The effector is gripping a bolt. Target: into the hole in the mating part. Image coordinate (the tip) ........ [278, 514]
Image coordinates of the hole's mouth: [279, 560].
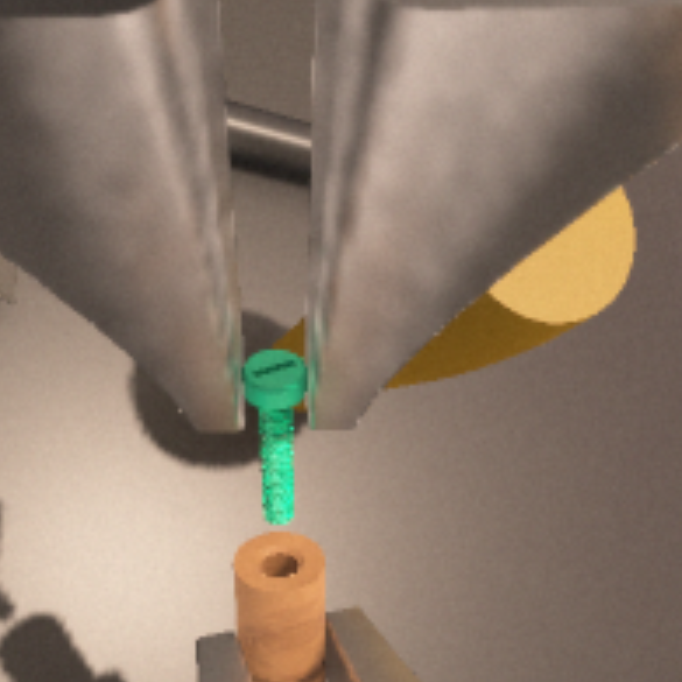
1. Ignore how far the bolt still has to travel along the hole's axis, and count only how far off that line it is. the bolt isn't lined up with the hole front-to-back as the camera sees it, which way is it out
forward, toward the camera

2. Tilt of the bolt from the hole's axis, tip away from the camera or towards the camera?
Away

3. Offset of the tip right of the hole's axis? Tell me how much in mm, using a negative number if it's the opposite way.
0

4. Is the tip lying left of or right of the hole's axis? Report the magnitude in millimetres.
0 mm

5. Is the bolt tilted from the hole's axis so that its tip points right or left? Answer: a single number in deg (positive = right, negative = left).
0

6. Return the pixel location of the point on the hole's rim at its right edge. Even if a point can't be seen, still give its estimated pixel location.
[298, 560]

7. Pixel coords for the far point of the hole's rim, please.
[278, 548]

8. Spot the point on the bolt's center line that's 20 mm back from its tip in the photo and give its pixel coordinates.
[275, 399]

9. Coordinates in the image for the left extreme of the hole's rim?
[260, 561]

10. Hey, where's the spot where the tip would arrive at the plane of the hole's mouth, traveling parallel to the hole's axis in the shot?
[279, 567]

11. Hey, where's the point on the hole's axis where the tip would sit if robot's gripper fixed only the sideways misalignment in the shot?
[277, 508]
